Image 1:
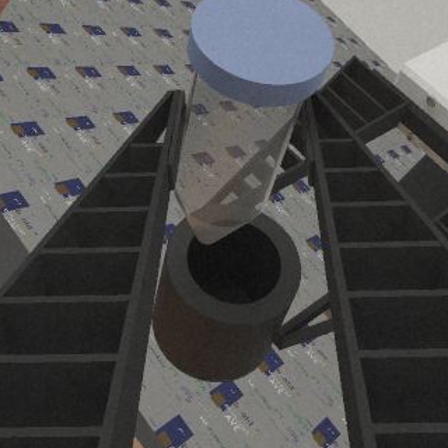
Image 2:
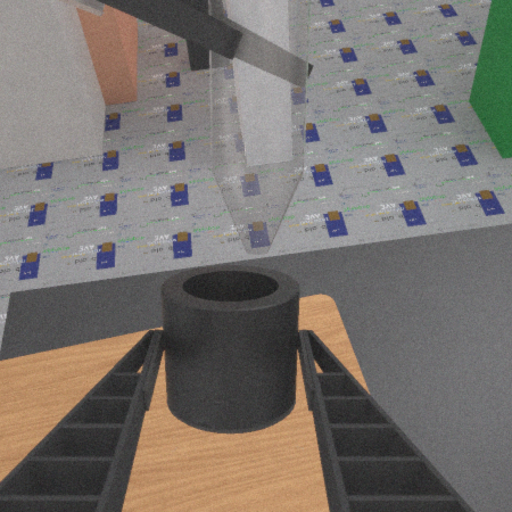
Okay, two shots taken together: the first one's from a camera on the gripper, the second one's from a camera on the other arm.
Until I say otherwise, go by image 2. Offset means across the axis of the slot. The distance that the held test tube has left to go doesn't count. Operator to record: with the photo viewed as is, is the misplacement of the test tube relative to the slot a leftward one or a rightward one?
Rightward
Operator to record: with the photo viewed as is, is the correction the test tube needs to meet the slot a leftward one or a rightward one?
Leftward
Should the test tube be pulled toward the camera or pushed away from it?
pulled
